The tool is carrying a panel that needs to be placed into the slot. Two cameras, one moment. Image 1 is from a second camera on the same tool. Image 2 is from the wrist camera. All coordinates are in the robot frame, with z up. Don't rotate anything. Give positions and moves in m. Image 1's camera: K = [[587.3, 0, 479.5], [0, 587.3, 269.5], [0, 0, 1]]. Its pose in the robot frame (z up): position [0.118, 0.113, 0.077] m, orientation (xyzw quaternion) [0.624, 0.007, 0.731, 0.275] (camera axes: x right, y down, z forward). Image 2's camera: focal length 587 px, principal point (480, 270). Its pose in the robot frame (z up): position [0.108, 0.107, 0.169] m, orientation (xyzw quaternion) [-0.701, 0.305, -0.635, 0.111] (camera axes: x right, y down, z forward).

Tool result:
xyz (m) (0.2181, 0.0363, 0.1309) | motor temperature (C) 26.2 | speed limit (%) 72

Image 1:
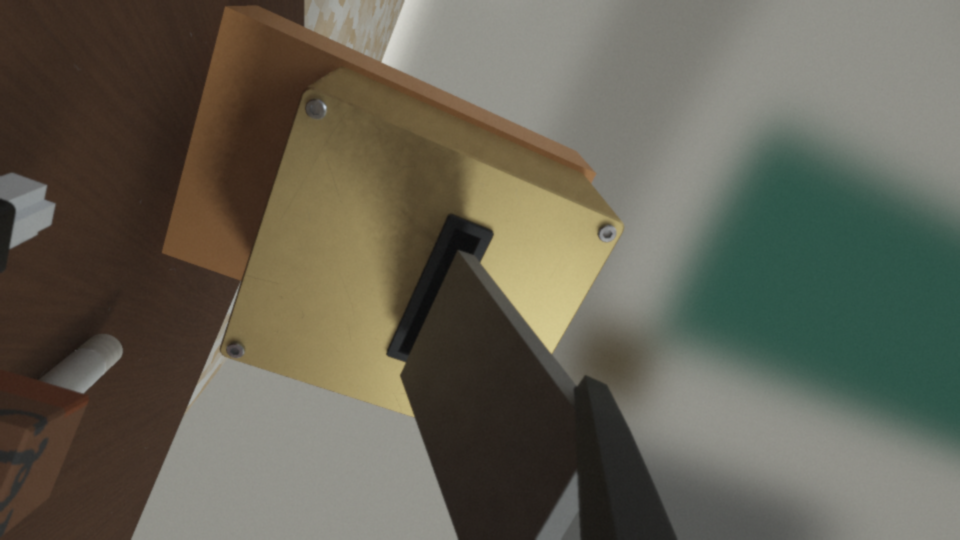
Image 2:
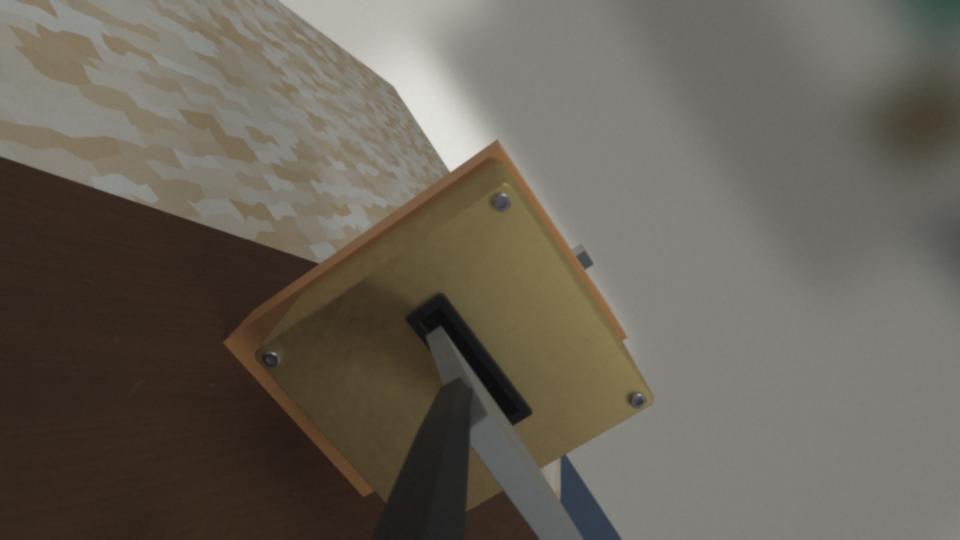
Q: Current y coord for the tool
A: 0.0363 m

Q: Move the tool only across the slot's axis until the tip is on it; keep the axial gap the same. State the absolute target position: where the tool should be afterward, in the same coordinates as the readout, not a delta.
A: (0.2181, 0.0377, 0.1309)

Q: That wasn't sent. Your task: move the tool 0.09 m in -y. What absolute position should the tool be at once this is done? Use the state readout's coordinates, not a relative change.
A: (0.2181, -0.0537, 0.1309)
